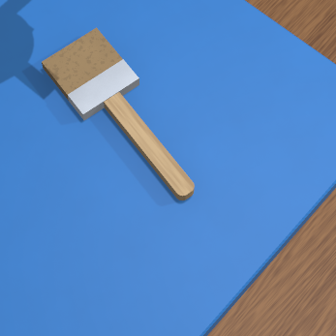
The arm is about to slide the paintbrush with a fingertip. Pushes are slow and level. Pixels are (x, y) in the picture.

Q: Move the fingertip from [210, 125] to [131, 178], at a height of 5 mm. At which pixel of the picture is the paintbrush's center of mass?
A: [110, 98]

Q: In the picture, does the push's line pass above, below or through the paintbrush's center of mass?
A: Below it

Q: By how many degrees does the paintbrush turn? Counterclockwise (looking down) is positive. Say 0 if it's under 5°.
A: -24
